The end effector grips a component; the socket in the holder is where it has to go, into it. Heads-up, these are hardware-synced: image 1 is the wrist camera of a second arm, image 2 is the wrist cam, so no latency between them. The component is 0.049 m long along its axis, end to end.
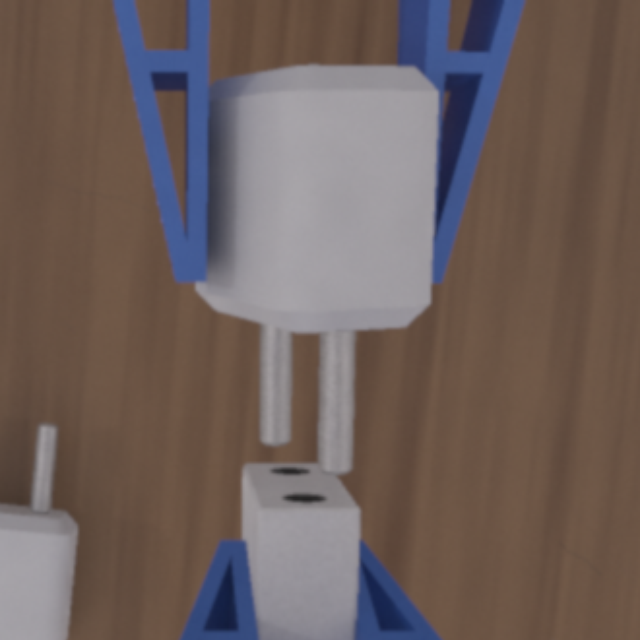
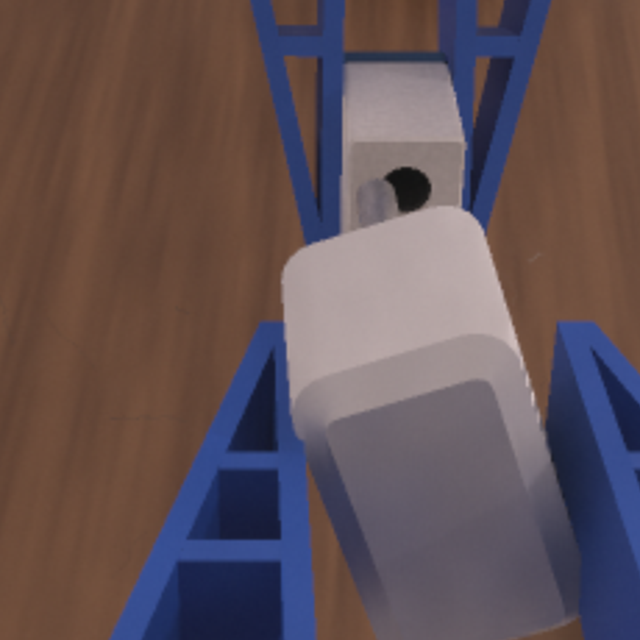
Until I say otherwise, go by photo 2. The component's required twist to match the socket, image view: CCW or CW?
CW
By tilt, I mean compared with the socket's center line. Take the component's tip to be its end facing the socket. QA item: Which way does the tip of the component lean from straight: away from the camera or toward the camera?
The tip leans 2° away from the camera.
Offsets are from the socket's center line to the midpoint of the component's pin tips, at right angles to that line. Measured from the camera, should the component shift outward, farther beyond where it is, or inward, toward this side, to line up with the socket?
Outward
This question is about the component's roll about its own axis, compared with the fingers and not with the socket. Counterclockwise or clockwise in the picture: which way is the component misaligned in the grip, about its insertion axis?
counterclockwise
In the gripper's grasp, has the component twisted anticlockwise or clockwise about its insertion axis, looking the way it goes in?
Anticlockwise
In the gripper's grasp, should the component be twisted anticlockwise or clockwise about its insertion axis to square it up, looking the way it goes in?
Clockwise
